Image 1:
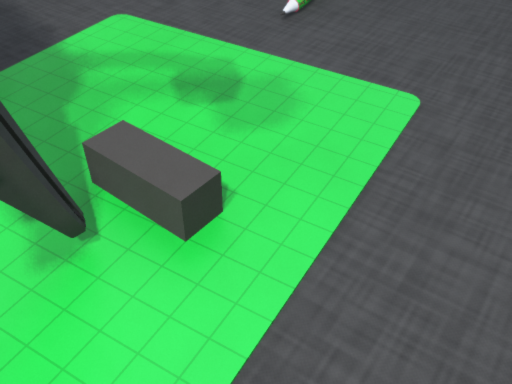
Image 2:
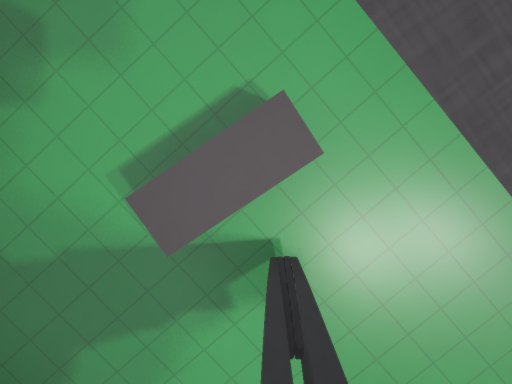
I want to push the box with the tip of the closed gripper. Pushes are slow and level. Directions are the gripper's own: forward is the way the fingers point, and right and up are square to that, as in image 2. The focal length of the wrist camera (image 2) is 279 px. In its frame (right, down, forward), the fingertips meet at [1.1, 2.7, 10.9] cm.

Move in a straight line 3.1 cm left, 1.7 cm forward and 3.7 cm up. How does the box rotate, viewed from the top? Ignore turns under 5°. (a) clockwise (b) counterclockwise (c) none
a

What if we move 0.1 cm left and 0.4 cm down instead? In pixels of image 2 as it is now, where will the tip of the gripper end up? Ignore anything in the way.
[279, 270]

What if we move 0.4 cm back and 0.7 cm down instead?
[283, 281]

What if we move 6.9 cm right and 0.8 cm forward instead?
[449, 244]
